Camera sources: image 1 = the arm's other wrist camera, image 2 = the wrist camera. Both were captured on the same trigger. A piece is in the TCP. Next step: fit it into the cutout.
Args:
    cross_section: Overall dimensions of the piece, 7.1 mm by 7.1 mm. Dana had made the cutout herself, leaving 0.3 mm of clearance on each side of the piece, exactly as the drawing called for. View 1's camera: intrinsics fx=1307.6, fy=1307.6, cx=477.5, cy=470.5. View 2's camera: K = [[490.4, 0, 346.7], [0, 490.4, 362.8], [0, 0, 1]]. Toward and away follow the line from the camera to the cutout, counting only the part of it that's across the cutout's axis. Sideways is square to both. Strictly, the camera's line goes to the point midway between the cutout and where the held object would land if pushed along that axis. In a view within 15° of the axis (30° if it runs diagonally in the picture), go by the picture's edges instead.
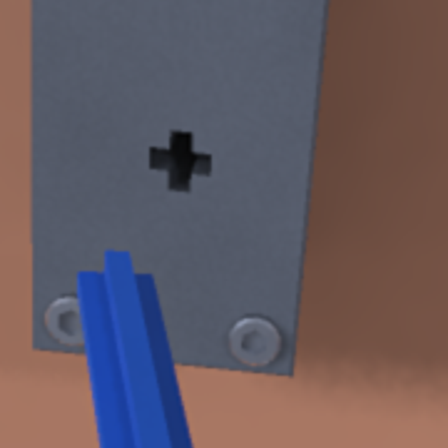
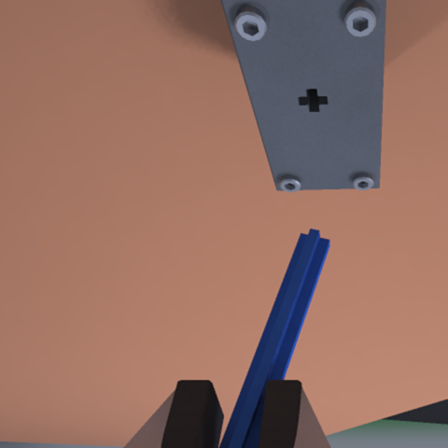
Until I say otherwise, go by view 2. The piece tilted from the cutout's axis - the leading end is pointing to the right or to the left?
right
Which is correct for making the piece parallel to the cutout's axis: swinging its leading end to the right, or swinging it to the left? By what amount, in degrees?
left, 15.4°
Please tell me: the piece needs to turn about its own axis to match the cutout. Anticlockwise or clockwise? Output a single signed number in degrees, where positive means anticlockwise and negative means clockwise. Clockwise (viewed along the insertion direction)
2.4
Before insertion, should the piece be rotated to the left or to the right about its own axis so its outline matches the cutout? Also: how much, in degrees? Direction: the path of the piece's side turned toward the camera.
left, 2.4°
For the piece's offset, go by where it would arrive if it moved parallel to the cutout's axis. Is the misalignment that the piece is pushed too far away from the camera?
No
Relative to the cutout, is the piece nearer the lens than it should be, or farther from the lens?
Nearer
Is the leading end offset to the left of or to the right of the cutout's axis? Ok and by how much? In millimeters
right, 1.4 mm
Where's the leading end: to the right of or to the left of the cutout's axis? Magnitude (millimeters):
right, 1.4 mm
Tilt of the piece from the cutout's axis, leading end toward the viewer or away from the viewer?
away
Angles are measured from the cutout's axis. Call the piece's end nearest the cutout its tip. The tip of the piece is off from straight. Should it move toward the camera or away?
toward
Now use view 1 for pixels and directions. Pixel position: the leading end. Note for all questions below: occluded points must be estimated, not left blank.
[115, 282]
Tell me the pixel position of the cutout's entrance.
[180, 161]
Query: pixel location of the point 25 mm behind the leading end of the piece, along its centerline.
[144, 435]
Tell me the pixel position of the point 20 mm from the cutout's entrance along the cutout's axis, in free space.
[159, 209]
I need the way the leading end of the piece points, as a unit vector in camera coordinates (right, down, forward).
[-0.30, -0.62, 0.73]
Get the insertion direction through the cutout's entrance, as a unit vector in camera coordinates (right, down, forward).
[-0.08, -0.47, 0.88]
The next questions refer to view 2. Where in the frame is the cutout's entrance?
[312, 100]
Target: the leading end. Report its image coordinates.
[315, 239]
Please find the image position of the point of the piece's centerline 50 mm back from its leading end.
[242, 440]
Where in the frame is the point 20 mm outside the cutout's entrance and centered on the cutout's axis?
[311, 166]
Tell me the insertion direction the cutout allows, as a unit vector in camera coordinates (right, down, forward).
[0.00, -0.96, 0.27]
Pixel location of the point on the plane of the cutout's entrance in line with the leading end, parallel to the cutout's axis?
[318, 96]
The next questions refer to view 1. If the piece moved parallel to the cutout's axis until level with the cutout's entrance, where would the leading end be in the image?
[167, 169]
